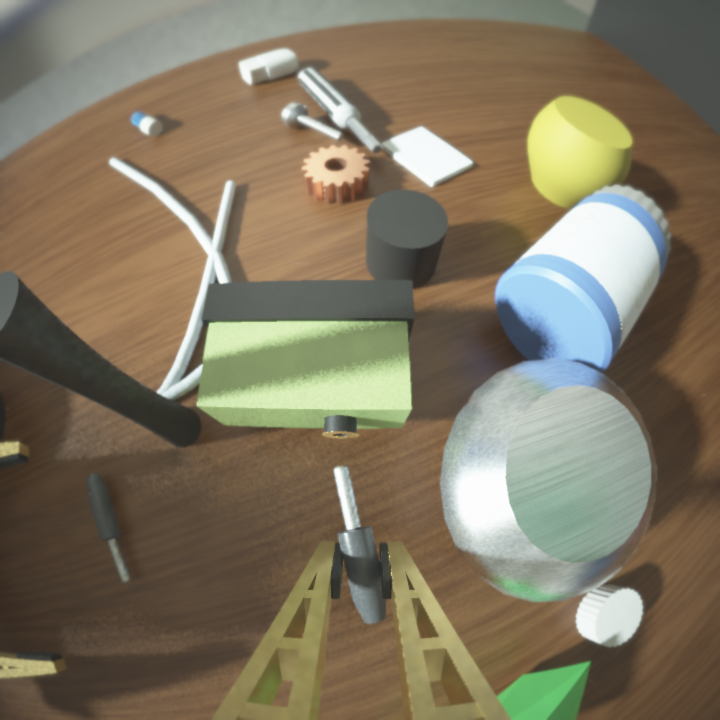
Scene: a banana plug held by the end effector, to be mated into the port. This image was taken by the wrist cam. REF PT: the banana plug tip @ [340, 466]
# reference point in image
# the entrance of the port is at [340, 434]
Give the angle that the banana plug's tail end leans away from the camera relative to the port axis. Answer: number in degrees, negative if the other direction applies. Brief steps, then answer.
If it were straight, the banana plug would be seen about 84° from end-on
It's seen about 86° from end-on
Its tail end leans 86 - 84 = 2° farther from the camera, so its leading end points closer to the camera
Answer: 2
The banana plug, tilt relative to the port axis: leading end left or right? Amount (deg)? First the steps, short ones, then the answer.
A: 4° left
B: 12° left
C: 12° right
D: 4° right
Leading end at [340, 466]
30 mm back along its center line: [363, 571]
If it were straight, that would be at [339, 574]
The difference has a component of 24.0 px right
At about 3.73 px/mm, that's 24.0 / 3.73 = 6.4 mm
Its tail end leans asin(6.4 / 30) = 12° that way, so its leading end points left
Answer: B
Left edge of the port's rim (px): [332, 434]
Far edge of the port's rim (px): [340, 436]
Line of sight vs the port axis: 79°
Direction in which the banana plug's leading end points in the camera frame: [-0.21, -0.92, 0.34]
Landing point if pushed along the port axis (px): [340, 434]
